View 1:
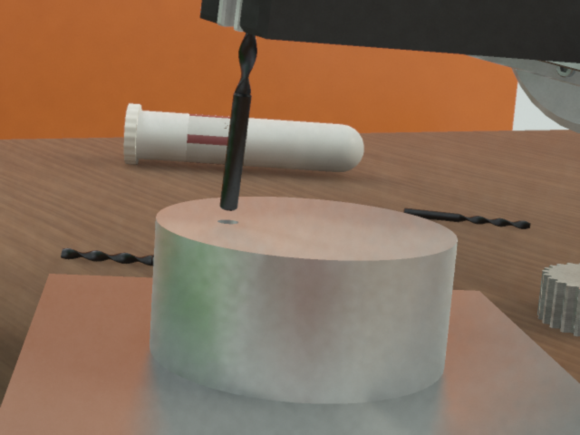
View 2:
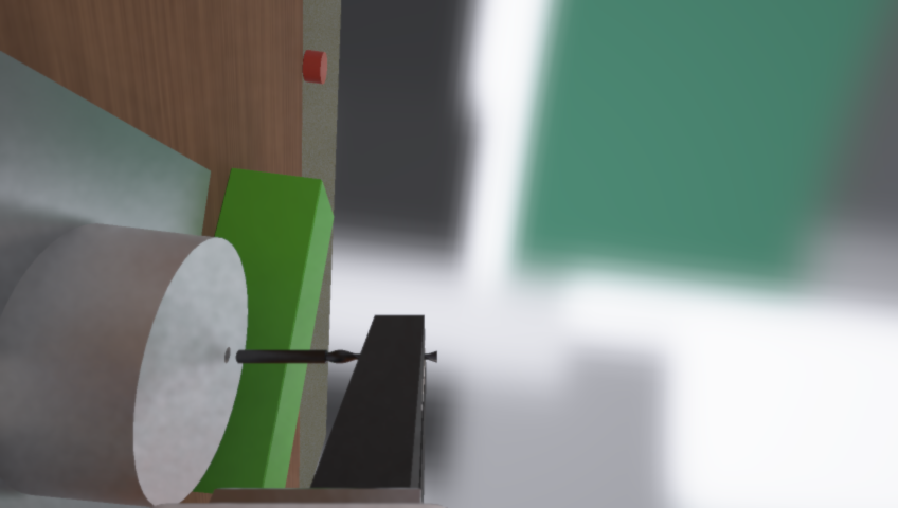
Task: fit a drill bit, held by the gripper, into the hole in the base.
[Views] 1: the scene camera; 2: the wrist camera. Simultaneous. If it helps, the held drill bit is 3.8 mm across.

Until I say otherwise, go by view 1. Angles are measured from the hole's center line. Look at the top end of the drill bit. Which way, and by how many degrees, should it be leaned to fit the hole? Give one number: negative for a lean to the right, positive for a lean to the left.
+3°

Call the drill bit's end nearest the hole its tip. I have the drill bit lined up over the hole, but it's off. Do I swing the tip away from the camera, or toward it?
Toward the camera.
